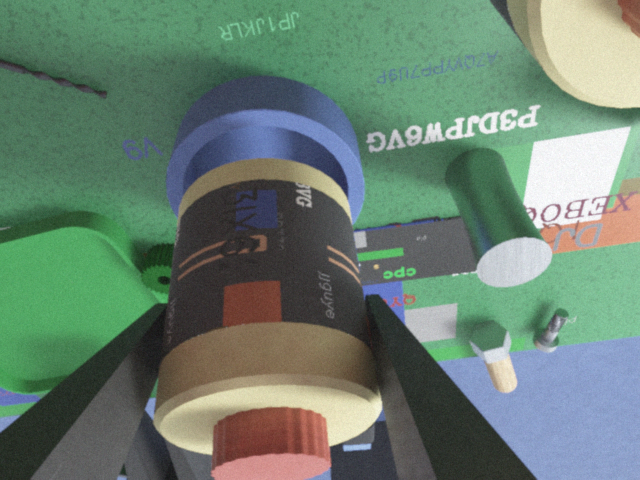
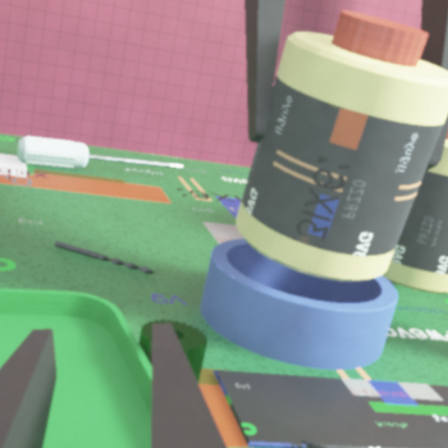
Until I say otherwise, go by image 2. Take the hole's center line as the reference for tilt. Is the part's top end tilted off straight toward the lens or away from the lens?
Toward the lens, 6 degrees.
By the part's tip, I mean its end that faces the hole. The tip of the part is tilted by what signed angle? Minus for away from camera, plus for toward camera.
-6°
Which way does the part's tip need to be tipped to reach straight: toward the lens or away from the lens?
Toward the lens, by 6°.
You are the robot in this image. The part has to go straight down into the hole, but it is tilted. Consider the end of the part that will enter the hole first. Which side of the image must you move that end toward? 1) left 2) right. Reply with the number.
2
